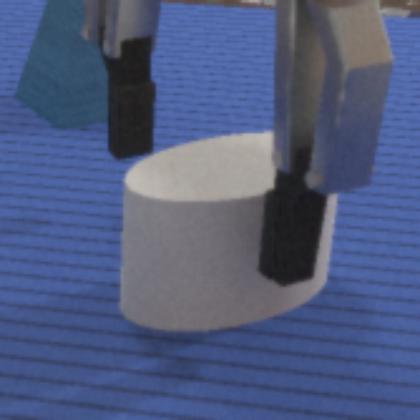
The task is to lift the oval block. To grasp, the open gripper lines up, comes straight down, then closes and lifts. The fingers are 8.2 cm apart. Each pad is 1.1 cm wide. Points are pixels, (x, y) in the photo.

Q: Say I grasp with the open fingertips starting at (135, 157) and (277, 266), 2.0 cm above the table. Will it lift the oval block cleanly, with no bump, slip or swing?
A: Yes
